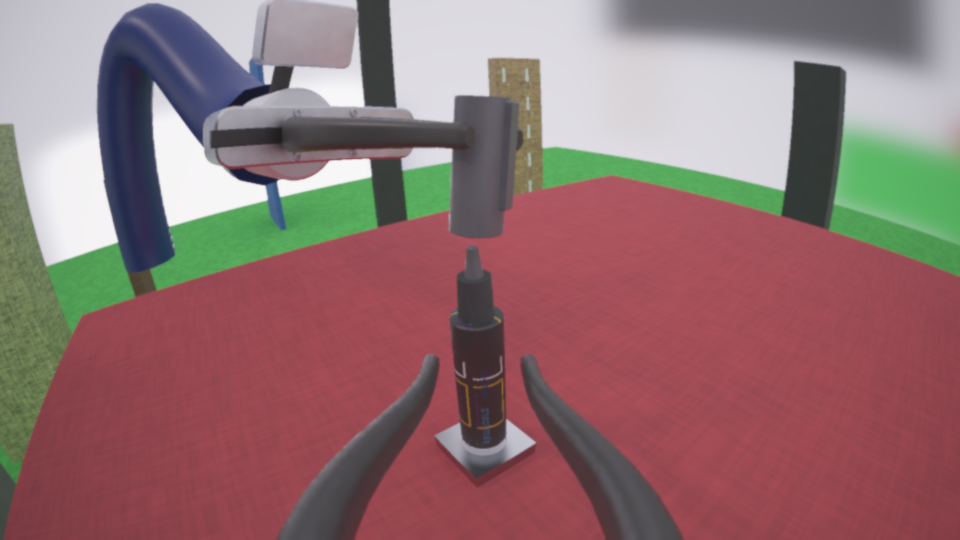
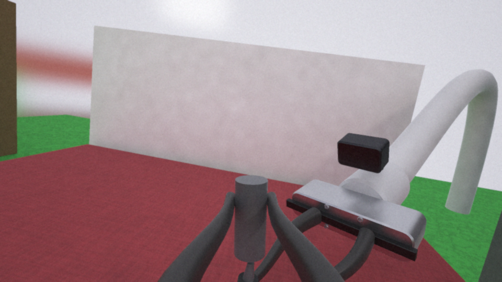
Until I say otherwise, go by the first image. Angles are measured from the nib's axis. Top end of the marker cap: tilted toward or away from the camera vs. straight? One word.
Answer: away

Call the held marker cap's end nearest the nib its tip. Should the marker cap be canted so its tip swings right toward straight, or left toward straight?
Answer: Right

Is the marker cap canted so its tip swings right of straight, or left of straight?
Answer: Left

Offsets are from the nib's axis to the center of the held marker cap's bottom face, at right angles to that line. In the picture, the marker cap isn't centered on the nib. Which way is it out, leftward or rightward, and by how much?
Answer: Rightward, 1.6 mm
